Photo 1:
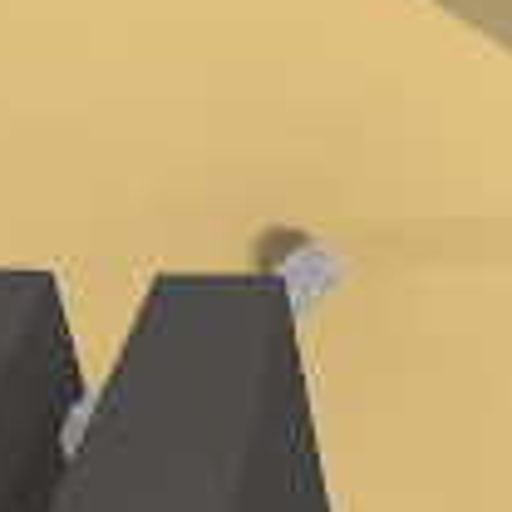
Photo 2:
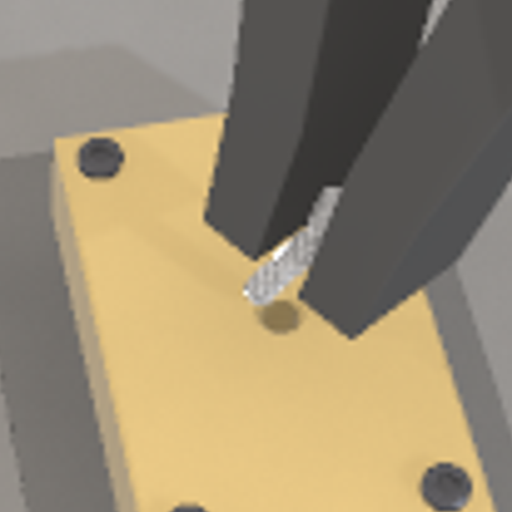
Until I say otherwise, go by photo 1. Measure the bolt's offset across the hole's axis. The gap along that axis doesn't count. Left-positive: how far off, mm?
-3 mm

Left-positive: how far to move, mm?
3 mm

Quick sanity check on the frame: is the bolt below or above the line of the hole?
Above

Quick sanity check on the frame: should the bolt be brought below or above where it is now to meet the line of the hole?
Below

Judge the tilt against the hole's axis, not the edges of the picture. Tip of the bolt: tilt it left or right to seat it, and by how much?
Left by 18°
